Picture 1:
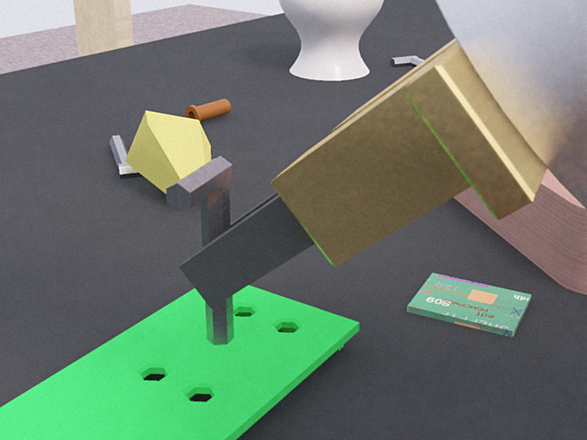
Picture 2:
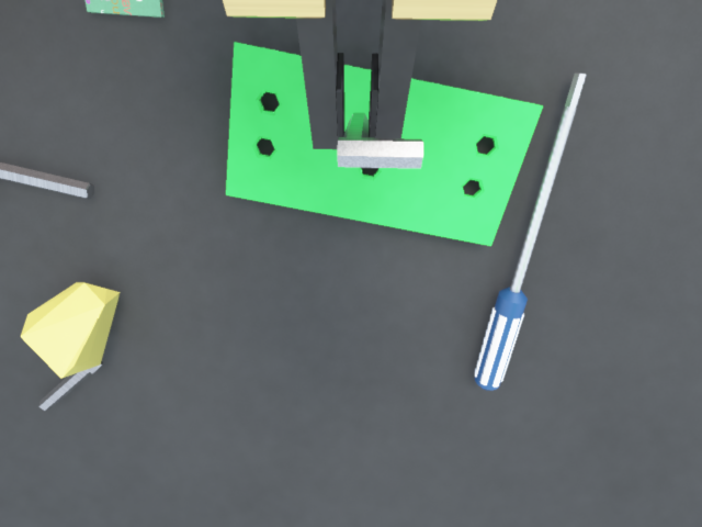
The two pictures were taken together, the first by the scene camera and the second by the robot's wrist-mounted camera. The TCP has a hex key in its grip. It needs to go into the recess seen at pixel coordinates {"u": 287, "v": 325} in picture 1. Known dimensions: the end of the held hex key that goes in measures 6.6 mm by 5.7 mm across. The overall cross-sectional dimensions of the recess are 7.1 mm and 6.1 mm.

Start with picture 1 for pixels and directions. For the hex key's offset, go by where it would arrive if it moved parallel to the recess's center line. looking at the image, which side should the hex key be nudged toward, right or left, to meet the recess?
right
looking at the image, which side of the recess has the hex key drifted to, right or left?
left
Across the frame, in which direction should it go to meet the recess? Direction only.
right
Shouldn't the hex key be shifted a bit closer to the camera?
No
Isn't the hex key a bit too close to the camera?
Yes
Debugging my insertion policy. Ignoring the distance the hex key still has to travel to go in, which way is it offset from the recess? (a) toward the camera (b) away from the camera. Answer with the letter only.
a
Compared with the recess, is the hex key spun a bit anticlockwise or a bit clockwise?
anticlockwise
